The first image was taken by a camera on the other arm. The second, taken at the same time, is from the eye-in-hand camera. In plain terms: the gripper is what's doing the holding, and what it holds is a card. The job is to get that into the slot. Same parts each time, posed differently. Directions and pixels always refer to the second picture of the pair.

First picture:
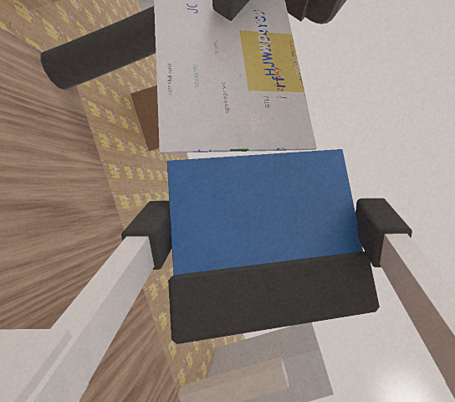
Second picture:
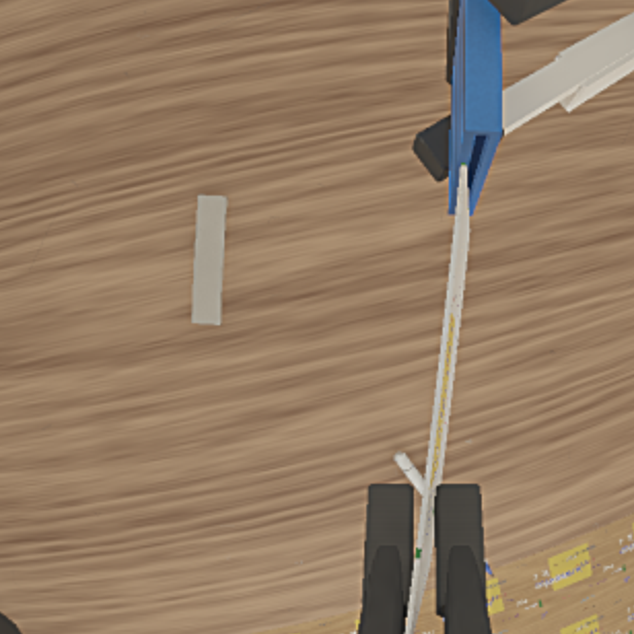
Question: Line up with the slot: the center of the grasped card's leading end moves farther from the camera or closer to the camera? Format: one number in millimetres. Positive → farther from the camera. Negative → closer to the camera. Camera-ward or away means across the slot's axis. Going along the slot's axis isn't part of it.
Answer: -4.8

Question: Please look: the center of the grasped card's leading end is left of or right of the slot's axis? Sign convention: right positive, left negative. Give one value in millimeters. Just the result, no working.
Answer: -0.5

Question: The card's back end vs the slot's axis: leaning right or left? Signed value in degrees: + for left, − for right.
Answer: 5

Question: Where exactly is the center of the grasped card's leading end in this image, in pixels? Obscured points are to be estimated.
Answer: [466, 202]

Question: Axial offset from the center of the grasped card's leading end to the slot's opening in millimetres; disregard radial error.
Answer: 2.9 mm

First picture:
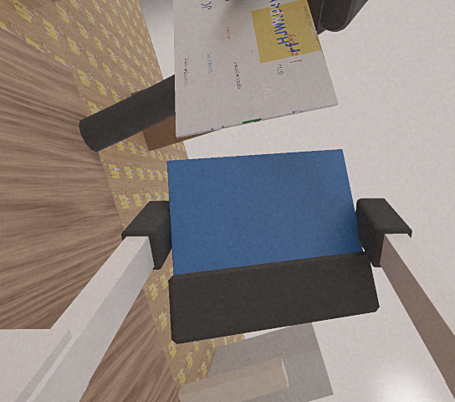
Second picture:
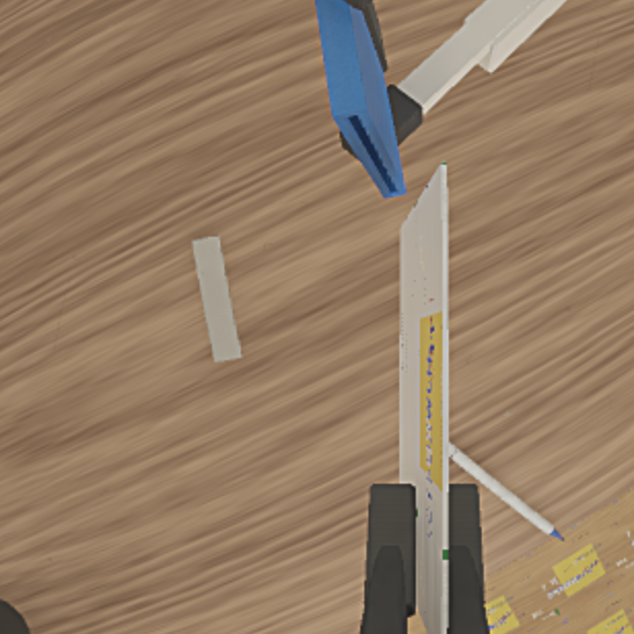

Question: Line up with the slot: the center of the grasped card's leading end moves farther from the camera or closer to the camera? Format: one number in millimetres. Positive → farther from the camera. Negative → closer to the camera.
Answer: 0.3

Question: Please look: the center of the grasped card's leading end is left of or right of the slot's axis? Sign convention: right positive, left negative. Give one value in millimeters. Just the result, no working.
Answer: 7.1

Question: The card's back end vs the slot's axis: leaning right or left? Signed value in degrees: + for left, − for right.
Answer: 11

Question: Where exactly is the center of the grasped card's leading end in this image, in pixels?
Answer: [418, 200]

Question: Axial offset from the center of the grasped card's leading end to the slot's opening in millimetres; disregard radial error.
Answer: 9.8 mm

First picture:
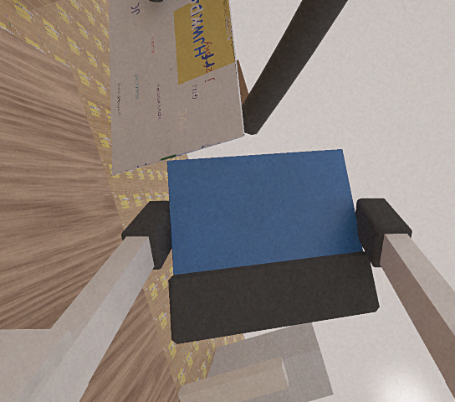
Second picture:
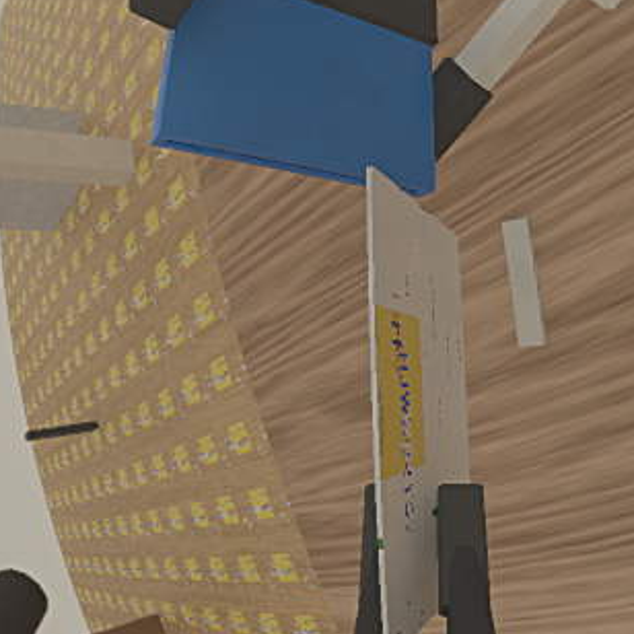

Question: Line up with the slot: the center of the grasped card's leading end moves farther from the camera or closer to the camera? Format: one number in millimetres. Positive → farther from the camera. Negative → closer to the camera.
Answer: -16.3

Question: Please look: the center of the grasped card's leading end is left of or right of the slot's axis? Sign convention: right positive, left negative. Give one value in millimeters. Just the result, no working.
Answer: 23.2

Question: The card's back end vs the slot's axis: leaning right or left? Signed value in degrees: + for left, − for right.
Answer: -1

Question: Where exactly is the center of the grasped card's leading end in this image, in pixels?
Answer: [420, 206]

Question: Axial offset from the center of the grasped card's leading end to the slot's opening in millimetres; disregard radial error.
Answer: 2.6 mm
